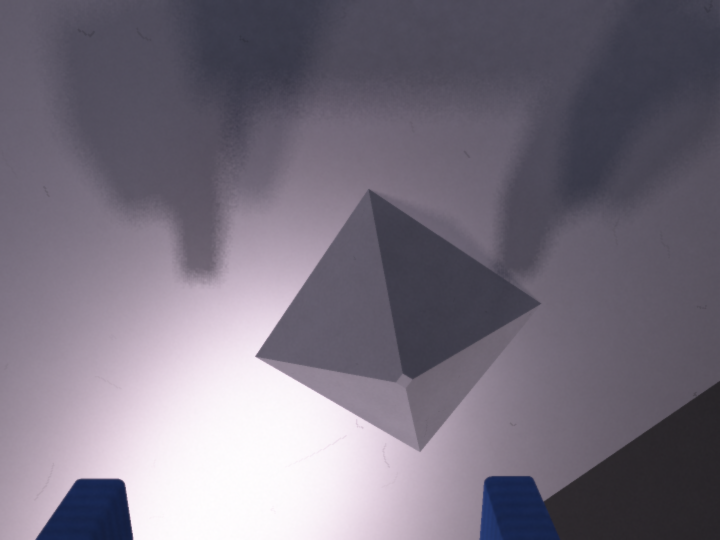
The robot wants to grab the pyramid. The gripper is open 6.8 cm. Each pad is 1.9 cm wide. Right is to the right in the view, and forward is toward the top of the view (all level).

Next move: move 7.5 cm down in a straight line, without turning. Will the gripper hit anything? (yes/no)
yes
